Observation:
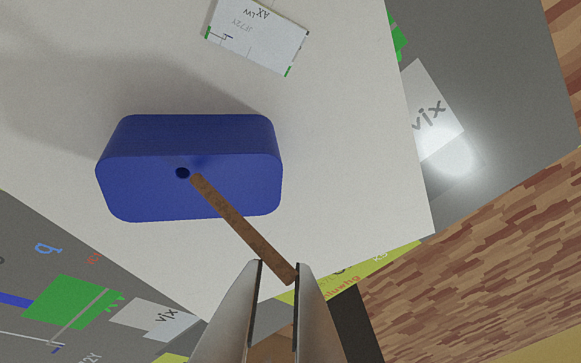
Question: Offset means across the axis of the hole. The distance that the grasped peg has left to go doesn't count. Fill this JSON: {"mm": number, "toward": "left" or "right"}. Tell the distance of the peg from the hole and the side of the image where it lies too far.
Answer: {"mm": 6.8, "toward": "right"}
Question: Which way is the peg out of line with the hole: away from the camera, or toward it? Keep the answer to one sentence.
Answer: It is out of line toward the camera.
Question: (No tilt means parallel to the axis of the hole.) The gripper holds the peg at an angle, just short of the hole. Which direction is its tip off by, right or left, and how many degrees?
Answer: Left, 32 degrees
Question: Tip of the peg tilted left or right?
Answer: Left
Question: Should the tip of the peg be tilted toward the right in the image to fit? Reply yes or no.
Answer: yes
